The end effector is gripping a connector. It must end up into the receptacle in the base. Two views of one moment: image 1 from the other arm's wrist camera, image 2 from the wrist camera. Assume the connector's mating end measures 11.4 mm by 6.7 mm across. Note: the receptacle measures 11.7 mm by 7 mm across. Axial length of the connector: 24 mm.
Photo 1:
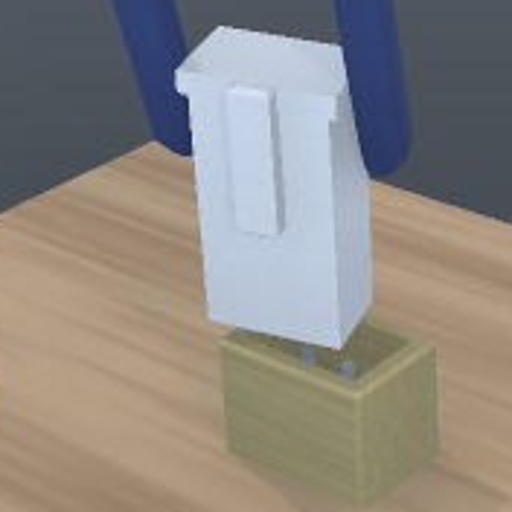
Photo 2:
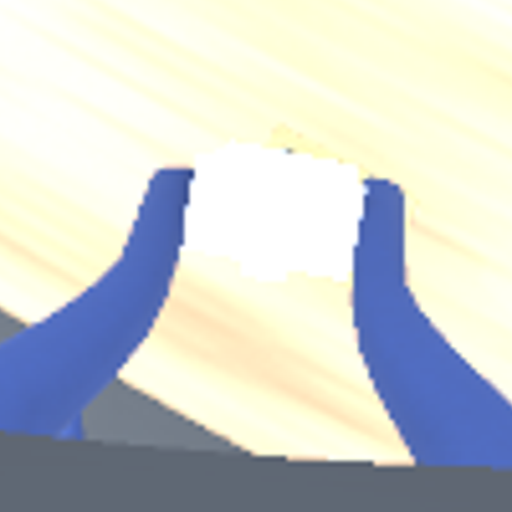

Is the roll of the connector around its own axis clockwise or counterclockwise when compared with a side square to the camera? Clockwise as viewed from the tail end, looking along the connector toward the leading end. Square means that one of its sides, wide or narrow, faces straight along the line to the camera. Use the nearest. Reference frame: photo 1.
clockwise
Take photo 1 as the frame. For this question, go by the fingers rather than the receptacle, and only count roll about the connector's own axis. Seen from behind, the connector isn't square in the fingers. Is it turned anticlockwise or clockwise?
clockwise
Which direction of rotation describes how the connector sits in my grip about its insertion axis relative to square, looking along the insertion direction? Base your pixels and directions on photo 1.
Clockwise
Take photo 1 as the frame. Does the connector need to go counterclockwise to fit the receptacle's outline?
No
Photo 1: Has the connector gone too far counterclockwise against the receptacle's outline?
Yes
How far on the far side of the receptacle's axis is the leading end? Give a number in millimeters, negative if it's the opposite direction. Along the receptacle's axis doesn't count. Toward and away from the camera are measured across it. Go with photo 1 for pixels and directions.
3
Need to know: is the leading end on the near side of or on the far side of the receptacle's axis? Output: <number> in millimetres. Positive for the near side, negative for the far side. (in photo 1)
-3
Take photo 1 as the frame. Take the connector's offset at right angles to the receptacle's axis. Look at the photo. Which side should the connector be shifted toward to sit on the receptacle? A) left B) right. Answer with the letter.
B
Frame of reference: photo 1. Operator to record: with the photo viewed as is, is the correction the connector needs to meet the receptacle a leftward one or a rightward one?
Rightward
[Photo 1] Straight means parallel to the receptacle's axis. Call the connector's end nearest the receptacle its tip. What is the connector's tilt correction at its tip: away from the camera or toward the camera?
The tip needs 7° toward the camera.
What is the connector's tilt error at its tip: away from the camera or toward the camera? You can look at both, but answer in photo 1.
The tip is off by 7° away from the camera.
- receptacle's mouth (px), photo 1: (326, 338)
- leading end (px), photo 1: (291, 313)
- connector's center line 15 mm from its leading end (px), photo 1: (281, 156)
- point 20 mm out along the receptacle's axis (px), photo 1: (313, 109)
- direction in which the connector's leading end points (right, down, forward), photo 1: [0.00, 0.89, 0.45]
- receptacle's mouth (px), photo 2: (323, 209)
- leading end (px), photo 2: (286, 189)
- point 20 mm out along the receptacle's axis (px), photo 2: (308, 205)
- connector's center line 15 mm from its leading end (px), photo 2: (278, 206)
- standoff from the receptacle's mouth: 1 mm
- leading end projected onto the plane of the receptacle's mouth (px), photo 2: (287, 189)
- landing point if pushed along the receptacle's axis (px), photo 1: (292, 324)
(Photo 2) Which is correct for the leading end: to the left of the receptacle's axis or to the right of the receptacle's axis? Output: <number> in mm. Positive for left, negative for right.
3
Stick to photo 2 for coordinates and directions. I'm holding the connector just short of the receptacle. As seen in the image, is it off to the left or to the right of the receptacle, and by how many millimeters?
To the left, 3 mm
